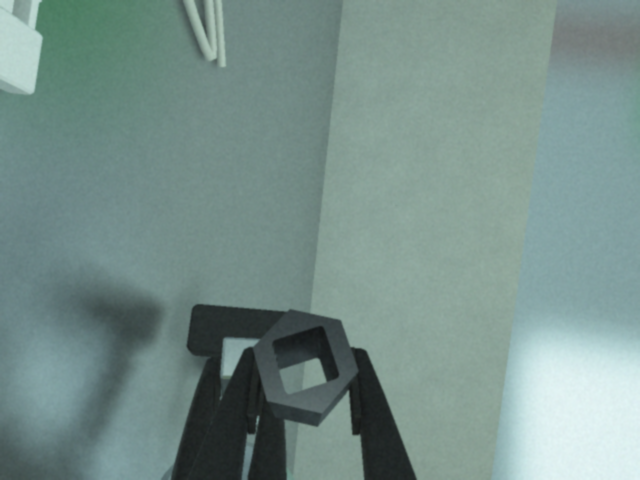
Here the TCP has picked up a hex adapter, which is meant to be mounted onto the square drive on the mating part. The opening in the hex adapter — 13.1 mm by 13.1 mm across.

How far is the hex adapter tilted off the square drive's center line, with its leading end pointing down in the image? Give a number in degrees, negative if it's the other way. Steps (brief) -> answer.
Leading end at (304, 384)
30 mm back along its center line: (305, 366)
If it were straight, that would be at (320, 362)
The difference has a component of 4.1 px down in the image
At about 3.99 px/mm, that's 4.1 / 3.99 = 1.0 mm
Its rear end leans asin(1.0 / 30) = 2° that way, so its leading end points up in the image
Final answer: -2
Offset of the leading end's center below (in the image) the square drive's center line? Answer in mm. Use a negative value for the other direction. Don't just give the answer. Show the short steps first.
Leading end at (304, 384), square drive at (242, 357)
Gap along the axis ≈ 1.6 mm
Pushed straight on, it lands at (304, 385)
Its miss has a component of 25.8 px down in the image
Scale that way ≈ 3.3 px/mm
Offset = 25.8 / 3.3 = 7.8 mm
Final answer: +7.8
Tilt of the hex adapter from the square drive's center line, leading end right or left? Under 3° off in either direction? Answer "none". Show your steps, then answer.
Leading end at (304, 384)
30 mm back along its center line: (305, 366)
If it were straight, that would be at (320, 362)
The difference has a component of 14.8 px left
At about 3.94 px/mm, that's 14.8 / 3.94 = 3.8 mm
Its rear end leans asin(3.8 / 30) = 7° that way, so its leading end points right
Final answer: right
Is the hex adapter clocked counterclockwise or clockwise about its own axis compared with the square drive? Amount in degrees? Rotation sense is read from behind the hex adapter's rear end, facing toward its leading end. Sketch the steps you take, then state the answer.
Across its leading end, its midline runs from (269, 396) to (339, 373)
Matched to the square drive, that would run from (268, 384) to (341, 385)
So it's rolled about 18° counterclockwise
Final answer: counterclockwise, 18°
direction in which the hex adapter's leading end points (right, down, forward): [-0.03, 0.41, 0.91]
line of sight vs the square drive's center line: 13°
